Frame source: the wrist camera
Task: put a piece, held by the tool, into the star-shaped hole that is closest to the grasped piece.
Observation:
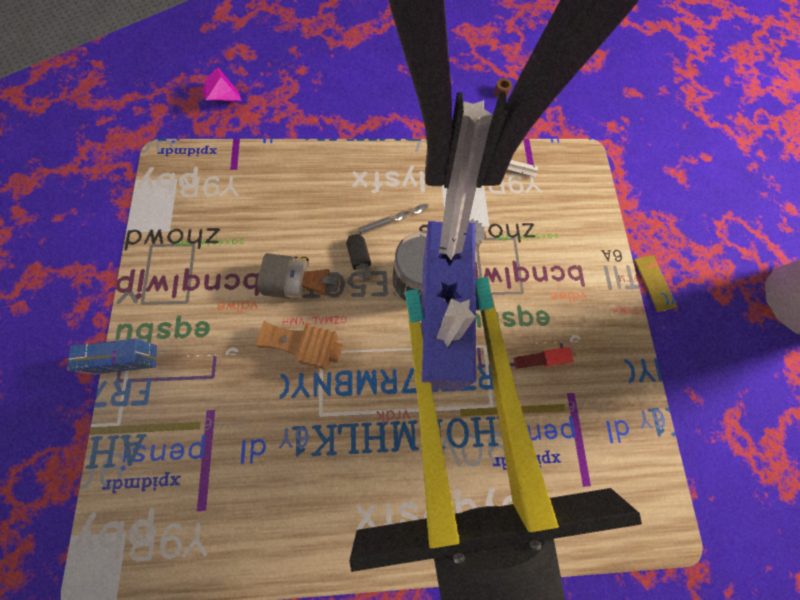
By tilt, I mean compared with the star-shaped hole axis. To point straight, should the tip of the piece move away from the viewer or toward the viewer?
away
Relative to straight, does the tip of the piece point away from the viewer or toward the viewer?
toward
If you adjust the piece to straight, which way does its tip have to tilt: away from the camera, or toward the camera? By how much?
Away from the camera, 8 degrees
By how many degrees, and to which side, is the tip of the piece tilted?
3° to the right
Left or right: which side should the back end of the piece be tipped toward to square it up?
Right
